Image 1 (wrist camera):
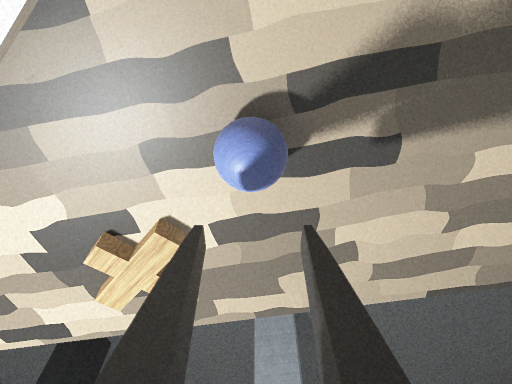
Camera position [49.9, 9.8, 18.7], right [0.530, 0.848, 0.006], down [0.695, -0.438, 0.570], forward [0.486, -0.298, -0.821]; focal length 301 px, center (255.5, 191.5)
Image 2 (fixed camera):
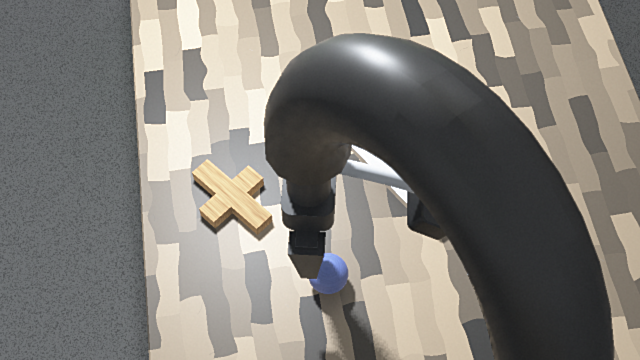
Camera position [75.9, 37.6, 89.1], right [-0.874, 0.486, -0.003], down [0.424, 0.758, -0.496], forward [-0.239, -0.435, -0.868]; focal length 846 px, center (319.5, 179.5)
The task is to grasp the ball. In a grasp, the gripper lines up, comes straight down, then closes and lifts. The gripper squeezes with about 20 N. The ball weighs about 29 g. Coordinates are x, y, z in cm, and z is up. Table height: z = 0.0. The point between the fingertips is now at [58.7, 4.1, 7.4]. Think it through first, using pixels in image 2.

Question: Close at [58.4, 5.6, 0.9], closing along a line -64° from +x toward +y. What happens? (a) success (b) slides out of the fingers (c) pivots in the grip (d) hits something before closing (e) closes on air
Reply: Open fingertips: [302, 276] and [338, 299]
Their height above the table: 0.9 cm
Way in: clear.
The fingers overlap it by 3.6 cm from their tips.
Width at the pads: 4.3 cm
Once gripped, the pads press on it about 20° from head-on.
Weight: about 29 g
Center of mass: [328, 273], 1.5 cm horizontally from the middle of where it's gripped
The pads can hold that.
Answer: a
